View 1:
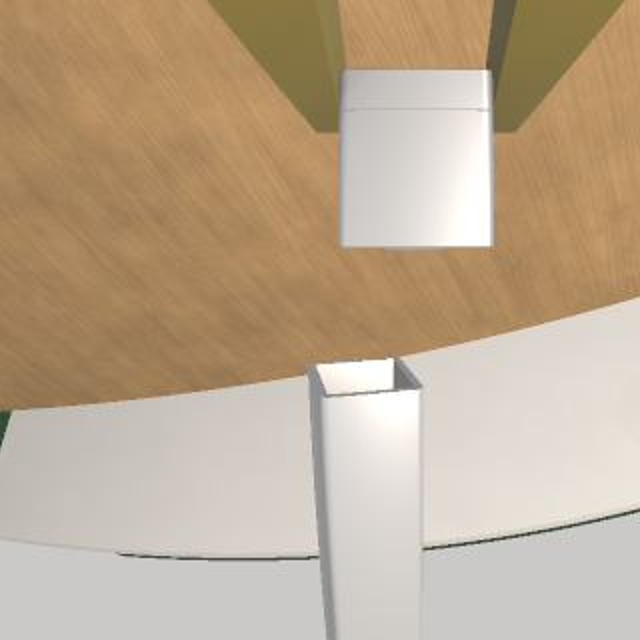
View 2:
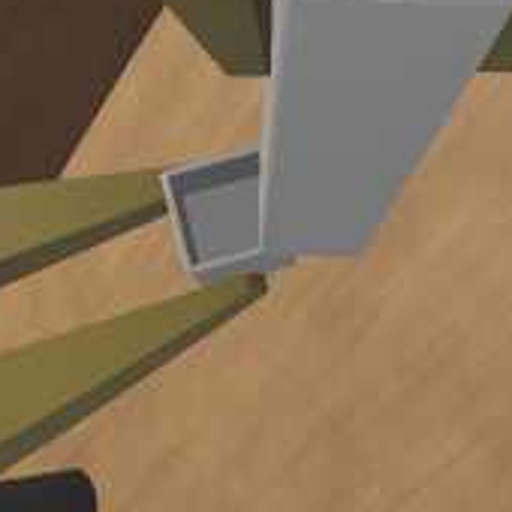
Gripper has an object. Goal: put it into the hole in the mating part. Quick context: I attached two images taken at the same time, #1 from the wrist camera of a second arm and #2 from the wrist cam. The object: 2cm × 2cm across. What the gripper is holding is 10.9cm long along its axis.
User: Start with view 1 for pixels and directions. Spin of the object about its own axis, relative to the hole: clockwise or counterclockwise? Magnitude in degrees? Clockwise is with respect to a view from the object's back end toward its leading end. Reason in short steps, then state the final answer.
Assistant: Across its leading end, its midline runs from (313, 379) to (410, 371)
Matched to the hole, that would run from (313, 374) to (412, 376)
So it's rolled about 16° clockwise
So: 16° clockwise
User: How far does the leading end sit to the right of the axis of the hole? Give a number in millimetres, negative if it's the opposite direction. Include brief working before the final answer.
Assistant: Leading end at (362, 375), hole at (416, 244)
Gap along the axis ≈ 27.7 mm
Pushed straight in, it lands at (362, 239)
Its miss has a component of 53.6 px left
Scale that way ≈ 5.46 px/mm
Offset = 53.6 / 5.46 = 9.8 mm
So: -9.8
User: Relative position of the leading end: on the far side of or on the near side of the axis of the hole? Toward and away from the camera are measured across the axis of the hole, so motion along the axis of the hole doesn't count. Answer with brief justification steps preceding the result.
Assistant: View 1: leading end at (362, 375), hole at (416, 244)
View 2: leading end at (312, 204), hole at (224, 208)
Let g be the gap along the axis, d the offset away from view 1's camera, and s the offset to the right in view 1
s ≈ -9.8 mm
In view 1 it looks 26.7 mm out along the axis: 1.0 g - 0.05 d = 26.7
In view 2 it looks 14.5 mm across the axis (right is positive): 0.95 d + 0.31 s = 14.5
Solving: g = 27.6 mm, d = 18.5 mm
So: far side
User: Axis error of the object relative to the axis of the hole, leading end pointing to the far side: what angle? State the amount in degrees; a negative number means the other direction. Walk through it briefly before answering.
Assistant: Leading end at (362, 375)
50 mm back along its center line: (368, 570)
If it were straight, that would be at (367, 584)
The difference has a component of 12.4 px to the far side
At about 2.25 px/mm, that's 12.4 / 2.25 = 5.5 mm
Its back end leans asin(5.5 / 50) = 6° that way, so its leading end points to the near side
So: -6
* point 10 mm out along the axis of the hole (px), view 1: (416, 302)
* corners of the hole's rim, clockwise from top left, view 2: (167, 176), (258, 151), (283, 240), (190, 266)
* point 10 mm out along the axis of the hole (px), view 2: (218, 198)
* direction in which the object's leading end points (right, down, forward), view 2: [-0.11, 0.37, 0.92]
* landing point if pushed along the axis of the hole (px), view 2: (316, 231)
